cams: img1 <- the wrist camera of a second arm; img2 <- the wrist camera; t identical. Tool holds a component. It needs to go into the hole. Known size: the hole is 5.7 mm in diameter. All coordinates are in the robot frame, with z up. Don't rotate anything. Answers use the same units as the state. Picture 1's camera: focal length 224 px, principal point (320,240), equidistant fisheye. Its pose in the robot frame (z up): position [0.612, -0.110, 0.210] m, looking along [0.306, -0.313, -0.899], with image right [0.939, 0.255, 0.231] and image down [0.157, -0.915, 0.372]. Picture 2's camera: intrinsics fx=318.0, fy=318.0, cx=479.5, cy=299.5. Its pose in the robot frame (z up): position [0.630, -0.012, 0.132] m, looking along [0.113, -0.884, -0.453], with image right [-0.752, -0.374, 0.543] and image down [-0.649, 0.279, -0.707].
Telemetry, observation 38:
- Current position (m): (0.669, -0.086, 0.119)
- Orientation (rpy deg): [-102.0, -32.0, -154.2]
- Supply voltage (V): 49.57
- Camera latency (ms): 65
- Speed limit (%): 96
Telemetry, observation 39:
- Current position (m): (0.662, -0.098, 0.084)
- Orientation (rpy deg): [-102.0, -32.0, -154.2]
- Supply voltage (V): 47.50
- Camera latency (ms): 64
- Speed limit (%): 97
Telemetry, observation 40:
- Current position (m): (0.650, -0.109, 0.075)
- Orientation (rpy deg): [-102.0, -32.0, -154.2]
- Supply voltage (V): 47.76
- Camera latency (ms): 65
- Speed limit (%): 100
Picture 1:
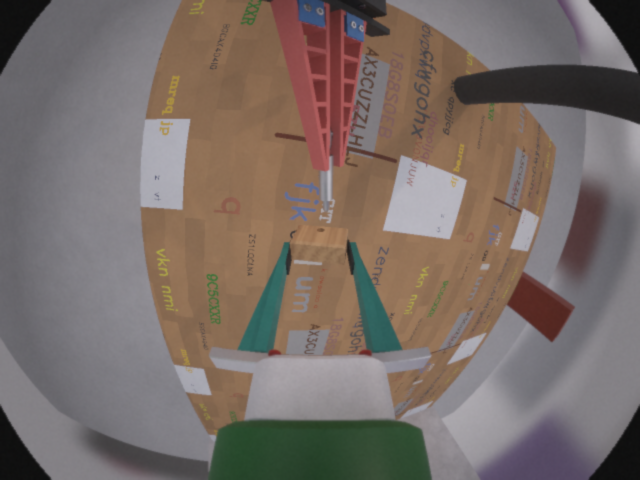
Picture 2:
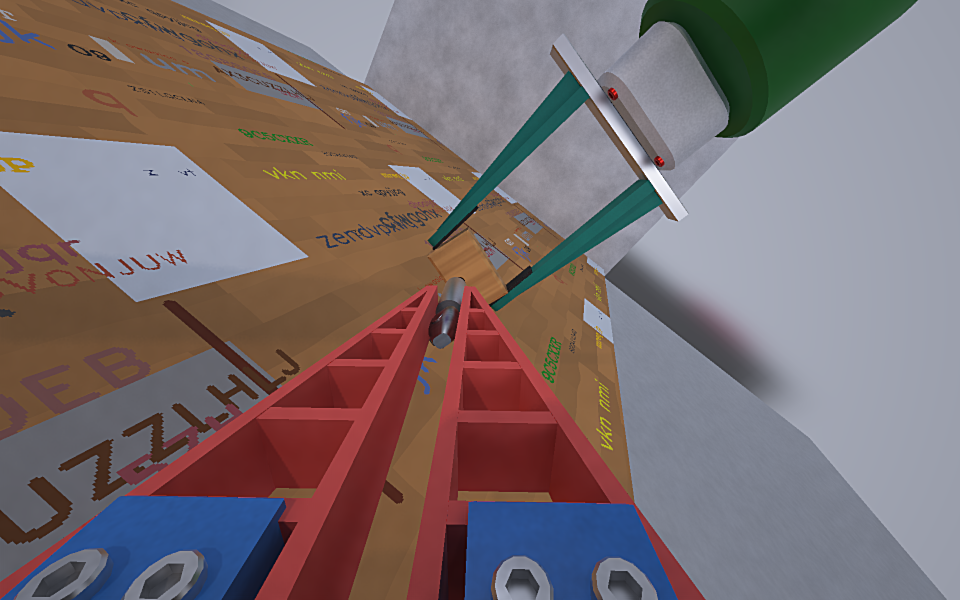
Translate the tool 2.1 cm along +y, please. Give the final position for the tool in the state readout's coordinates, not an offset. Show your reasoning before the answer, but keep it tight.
Now at (0.650, -0.109, 0.075)
Move by (0.000, 0.021, 0.000)
x: 0.650 + 0.000 = 0.650
y: -0.109 + 0.021 = -0.088
z: 0.075 + 0.000 = 0.075
Answer: (0.650, -0.088, 0.075)
